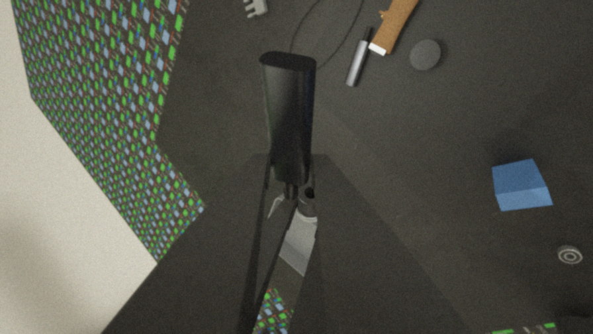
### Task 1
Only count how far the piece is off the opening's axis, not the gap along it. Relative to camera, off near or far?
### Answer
Near
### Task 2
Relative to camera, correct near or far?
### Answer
Far
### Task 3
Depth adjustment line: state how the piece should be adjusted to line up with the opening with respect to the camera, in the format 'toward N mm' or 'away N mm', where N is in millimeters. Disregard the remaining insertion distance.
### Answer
away 6.4 mm
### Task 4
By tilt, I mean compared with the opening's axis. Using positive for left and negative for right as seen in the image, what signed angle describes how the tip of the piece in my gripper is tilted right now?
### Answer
2°
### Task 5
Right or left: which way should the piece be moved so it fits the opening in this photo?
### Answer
right
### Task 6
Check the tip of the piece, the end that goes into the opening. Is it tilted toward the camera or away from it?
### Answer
Toward the camera
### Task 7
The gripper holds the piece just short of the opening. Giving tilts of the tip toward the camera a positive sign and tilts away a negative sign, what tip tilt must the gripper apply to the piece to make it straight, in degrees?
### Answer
-5°
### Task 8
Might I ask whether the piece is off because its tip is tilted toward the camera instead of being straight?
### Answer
Yes
